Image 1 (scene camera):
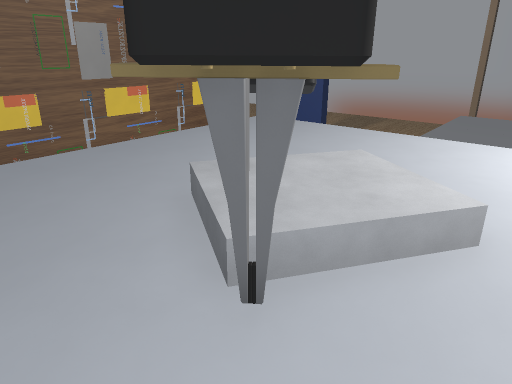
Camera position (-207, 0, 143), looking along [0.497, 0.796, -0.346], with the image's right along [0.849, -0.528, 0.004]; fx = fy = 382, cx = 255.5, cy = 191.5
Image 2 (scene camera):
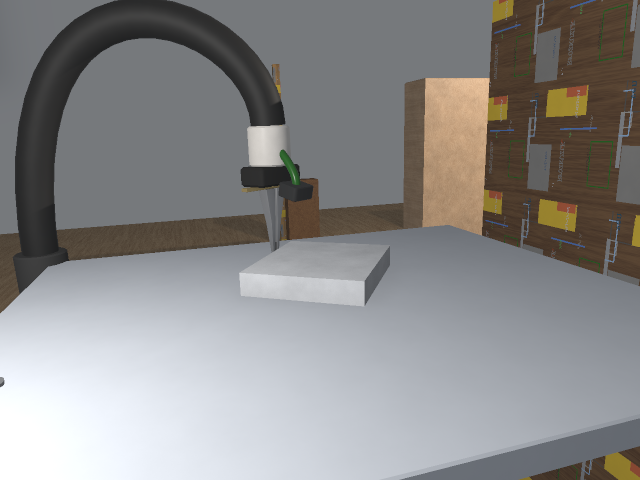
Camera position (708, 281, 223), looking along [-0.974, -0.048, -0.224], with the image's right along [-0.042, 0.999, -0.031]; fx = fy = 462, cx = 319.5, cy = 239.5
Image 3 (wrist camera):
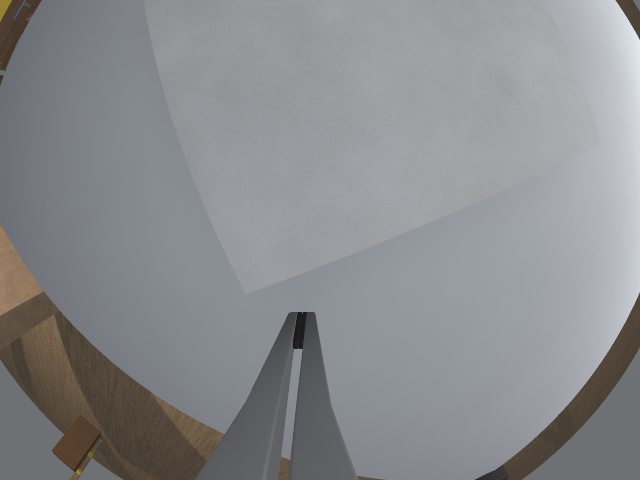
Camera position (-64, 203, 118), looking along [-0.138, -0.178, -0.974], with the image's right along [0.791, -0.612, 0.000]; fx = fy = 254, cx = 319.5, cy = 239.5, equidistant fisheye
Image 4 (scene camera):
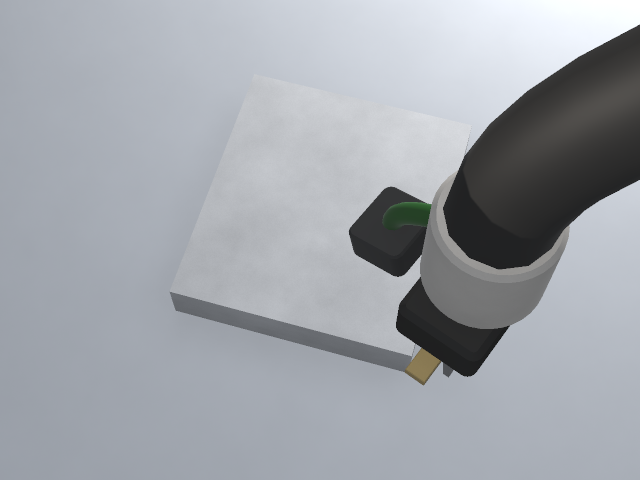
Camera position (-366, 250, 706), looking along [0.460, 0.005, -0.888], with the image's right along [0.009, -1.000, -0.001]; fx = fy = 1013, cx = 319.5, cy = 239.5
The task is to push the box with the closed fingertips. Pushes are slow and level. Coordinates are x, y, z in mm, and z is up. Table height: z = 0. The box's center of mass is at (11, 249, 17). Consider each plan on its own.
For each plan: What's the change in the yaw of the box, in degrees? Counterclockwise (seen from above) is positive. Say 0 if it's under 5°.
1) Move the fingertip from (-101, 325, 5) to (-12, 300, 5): -16
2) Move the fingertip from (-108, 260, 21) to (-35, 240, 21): 8
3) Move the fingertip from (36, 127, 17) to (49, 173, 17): 8
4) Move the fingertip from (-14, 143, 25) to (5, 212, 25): 0
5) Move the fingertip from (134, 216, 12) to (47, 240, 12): 0
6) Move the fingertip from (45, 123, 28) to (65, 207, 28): 19
